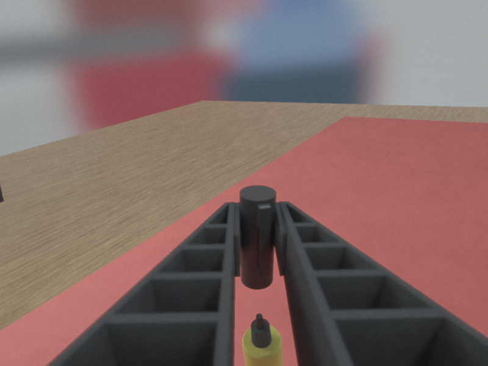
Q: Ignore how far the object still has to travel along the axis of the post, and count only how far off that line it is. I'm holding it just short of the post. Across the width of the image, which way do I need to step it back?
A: To the left.

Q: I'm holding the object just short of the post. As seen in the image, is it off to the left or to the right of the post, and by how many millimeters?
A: To the right, 0.6 mm

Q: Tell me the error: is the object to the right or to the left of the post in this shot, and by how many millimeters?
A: To the right, 0.6 millimeters

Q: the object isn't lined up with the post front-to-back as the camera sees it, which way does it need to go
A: forward, toward the camera

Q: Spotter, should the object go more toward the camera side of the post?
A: Yes

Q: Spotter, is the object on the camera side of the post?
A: No

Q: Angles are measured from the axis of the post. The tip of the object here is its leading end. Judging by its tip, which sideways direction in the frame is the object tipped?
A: Left
